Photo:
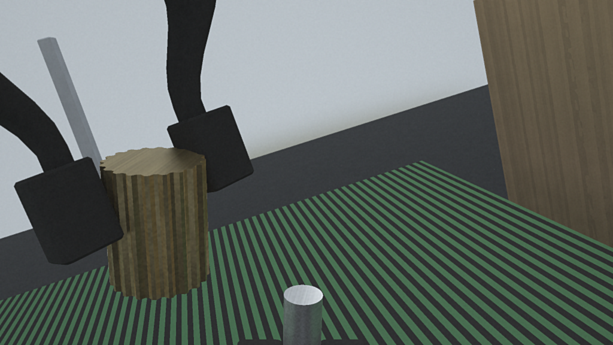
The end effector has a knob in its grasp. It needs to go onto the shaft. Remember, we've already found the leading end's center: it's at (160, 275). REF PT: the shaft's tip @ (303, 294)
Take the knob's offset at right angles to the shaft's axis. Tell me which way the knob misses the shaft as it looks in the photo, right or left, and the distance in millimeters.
Left, 27.8 millimeters
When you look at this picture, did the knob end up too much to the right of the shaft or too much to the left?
left
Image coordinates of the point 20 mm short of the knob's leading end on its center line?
(154, 179)
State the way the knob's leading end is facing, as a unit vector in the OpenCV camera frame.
[-0.02, 0.96, 0.30]
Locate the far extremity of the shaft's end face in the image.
(300, 284)
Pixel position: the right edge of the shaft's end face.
(322, 293)
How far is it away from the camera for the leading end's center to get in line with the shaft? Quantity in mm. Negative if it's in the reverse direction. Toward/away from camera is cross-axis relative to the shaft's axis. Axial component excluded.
-6.0
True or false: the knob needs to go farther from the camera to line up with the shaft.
False
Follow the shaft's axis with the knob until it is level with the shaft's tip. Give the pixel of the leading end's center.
(161, 285)
